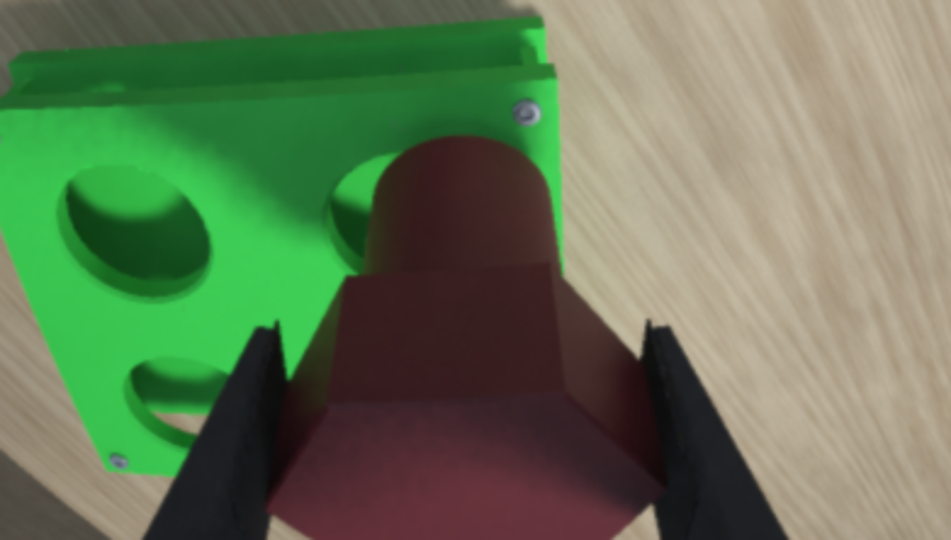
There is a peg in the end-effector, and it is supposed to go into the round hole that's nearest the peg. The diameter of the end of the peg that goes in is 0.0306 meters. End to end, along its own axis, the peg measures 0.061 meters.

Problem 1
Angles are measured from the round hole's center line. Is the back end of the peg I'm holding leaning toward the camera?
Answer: No.
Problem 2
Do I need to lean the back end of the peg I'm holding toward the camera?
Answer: Yes.
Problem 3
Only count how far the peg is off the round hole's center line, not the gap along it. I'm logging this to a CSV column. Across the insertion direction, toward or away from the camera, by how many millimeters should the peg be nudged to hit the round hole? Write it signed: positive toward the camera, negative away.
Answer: -10
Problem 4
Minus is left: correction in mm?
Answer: -8 mm
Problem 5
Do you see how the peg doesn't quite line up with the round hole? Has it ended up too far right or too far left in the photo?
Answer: It's ended up too far right.
